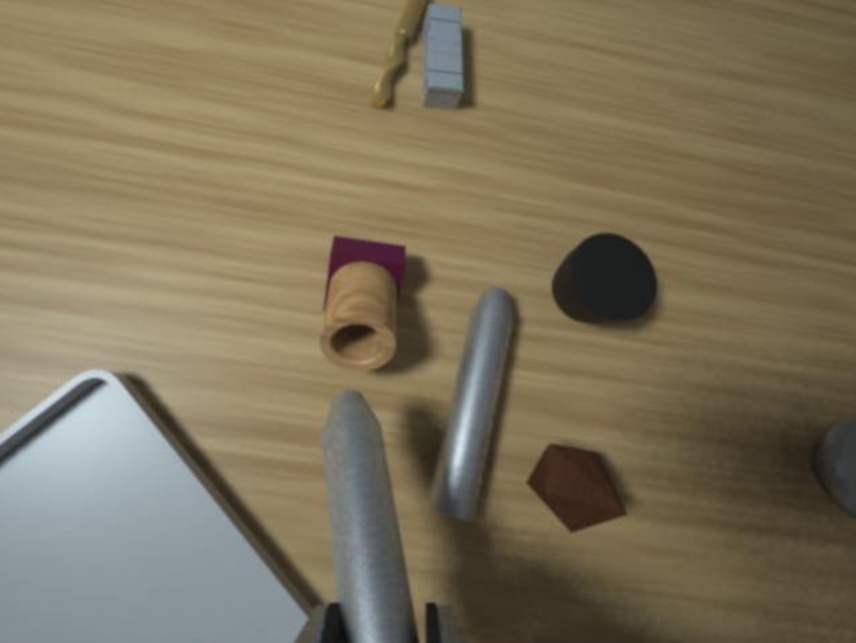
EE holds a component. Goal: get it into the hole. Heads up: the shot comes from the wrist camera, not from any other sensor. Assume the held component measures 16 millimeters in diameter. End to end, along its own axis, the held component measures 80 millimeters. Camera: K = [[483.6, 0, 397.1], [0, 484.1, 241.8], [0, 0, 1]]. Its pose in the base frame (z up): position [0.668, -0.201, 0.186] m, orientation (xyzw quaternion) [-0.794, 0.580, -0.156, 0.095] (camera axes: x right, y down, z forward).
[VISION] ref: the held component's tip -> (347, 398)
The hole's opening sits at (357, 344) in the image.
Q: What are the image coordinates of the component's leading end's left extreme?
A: (332, 400)

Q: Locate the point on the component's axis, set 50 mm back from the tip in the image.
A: (376, 613)

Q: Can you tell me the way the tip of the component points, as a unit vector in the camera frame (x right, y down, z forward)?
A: [-0.19, -0.70, 0.69]

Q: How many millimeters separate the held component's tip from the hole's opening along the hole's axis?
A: 21.3 mm

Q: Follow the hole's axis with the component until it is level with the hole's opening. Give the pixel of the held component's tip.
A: (353, 344)

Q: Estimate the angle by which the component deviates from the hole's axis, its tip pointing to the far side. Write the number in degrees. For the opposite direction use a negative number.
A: -10

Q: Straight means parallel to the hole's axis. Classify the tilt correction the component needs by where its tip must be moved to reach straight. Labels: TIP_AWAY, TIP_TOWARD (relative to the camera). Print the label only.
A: TIP_AWAY

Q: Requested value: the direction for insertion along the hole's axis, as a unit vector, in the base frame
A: [0.79, 0.14, -0.60]

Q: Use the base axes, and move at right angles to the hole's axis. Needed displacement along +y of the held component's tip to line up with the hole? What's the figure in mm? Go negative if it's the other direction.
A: -1.4

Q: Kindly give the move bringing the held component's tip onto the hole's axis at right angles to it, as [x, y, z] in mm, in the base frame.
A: [0.3, -1.4, 0.0]

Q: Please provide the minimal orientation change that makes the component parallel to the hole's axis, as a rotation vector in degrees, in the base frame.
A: [-10, 8, -11]

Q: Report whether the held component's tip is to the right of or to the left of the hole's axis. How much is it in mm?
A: Left, 1.4 mm

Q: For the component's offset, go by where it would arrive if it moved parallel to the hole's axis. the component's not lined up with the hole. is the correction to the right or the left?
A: to the right

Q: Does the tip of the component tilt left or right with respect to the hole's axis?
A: Left

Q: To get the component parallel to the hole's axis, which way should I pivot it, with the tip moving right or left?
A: Right

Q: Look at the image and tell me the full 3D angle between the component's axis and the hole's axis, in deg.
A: 16°
